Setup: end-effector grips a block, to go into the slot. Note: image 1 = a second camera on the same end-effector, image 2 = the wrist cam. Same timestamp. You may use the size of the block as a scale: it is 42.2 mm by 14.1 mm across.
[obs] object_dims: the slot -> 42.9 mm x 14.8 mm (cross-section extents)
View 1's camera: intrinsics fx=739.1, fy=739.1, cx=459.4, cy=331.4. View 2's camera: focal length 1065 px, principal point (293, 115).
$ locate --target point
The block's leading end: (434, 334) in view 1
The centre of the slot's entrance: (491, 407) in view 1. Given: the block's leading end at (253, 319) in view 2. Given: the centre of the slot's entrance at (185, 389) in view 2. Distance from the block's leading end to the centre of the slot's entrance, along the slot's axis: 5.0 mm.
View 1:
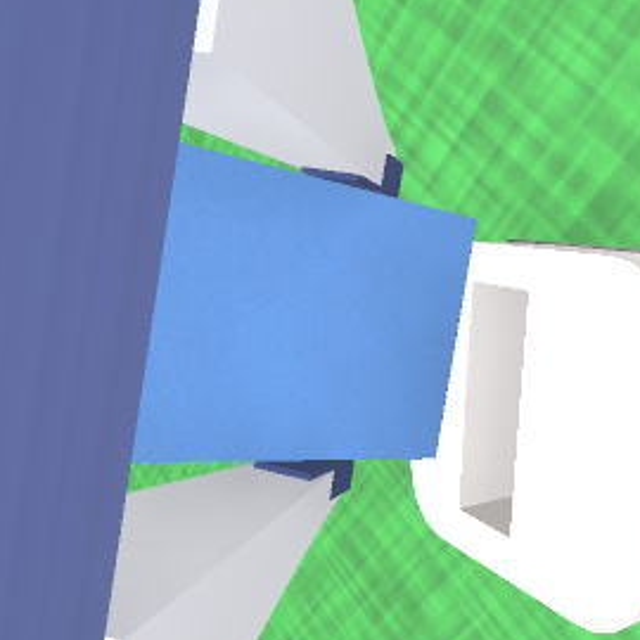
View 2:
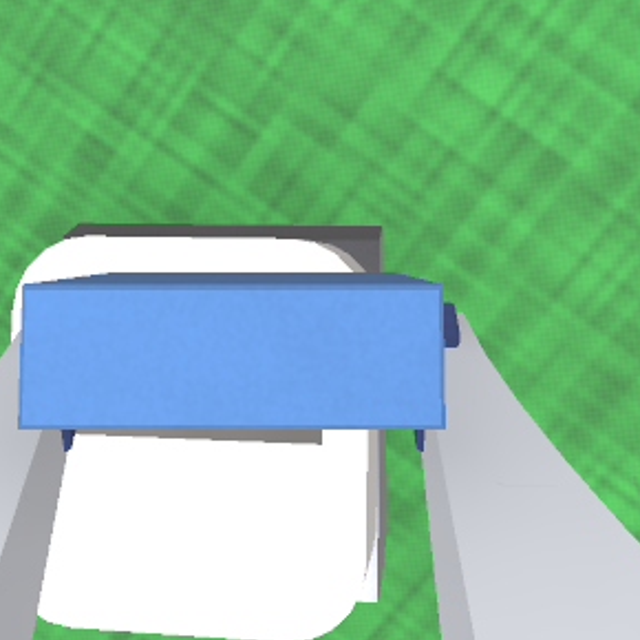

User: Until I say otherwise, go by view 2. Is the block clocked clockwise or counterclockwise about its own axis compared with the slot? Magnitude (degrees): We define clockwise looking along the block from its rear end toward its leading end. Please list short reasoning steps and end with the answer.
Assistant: Across its leading end, its midline runs from (116, 319) to (389, 319)
Matched to the slot, that would run from (116, 317) to (389, 321)
So it's rolled about 1° counterclockwise
Final answer: 1 deg counterclockwise
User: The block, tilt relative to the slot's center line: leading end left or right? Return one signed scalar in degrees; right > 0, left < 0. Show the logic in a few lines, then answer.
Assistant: Leading end at (253, 319)
50 mm back along its center line: (235, 351)
If it were straight, that would be at (165, 346)
The difference has a component of 68.8 px right
At about 9.31 px/mm, that's 68.8 / 9.31 = 7.4 mm
Its rear end leans asin(7.4 / 50) = 9° that way, so its leading end points left
Final answer: -9
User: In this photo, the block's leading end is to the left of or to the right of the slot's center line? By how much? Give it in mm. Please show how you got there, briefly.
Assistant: Leading end at (253, 319), slot at (185, 389)
Gap along the axis ≈ 5.0 mm
Pushed straight in, it lands at (259, 317)
Its miss has a component of 72.5 px right
Scale that way ≈ 6.29 px/mm
Offset = 72.5 / 6.29 = 11.5 mm
Final answer: 11.5 mm right
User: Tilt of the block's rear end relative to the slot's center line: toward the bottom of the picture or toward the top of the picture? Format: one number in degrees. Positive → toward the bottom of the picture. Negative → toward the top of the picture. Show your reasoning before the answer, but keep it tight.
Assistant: Leading end at (253, 319)
50 mm back along its center line: (235, 351)
If it were straight, that would be at (165, 346)
The difference has a component of 4.1 px toward the bottom of the picture
At about 9.77 px/mm, that's 4.1 / 9.77 = 0.4 mm
Its rear end leans asin(0.4 / 50) = 0° that way
Final answer: 0
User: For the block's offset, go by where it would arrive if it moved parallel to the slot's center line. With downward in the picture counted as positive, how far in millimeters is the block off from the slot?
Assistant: -11.2 mm
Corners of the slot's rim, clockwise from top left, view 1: (472, 280), (529, 290), (510, 538), (458, 508)
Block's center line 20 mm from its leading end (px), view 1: (337, 322)
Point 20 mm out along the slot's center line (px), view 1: (394, 420)
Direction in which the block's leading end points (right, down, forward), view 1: [0.77, 0.10, 0.63]
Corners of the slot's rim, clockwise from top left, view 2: (56, 337), (323, 345), (322, 444), (52, 433)
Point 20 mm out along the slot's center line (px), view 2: (150, 407)
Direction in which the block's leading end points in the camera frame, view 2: [0.00, 0.12, 0.99]
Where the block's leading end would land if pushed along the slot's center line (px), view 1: (456, 332)
